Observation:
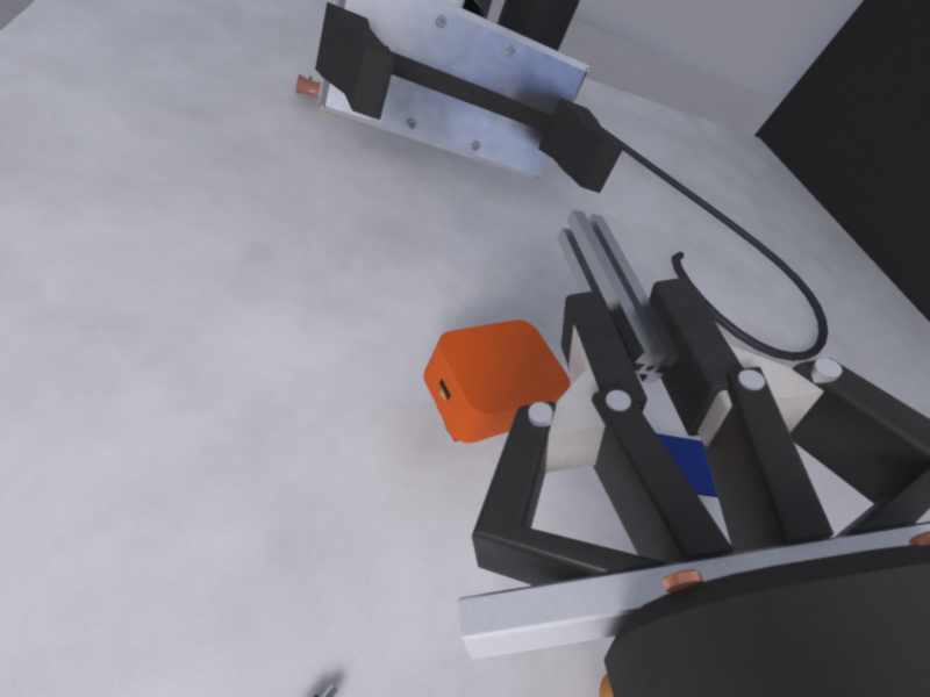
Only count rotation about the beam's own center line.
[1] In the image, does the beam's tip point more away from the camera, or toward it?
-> Away
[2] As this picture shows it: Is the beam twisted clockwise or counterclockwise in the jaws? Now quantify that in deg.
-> Clockwise, 24°
